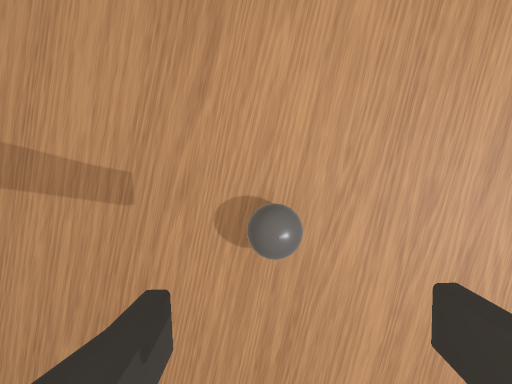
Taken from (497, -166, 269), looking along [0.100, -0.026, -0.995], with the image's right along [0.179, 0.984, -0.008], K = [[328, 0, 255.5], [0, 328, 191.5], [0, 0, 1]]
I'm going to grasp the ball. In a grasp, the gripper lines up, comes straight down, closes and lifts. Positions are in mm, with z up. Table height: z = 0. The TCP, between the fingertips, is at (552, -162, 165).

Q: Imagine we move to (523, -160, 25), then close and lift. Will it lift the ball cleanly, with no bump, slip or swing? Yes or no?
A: No
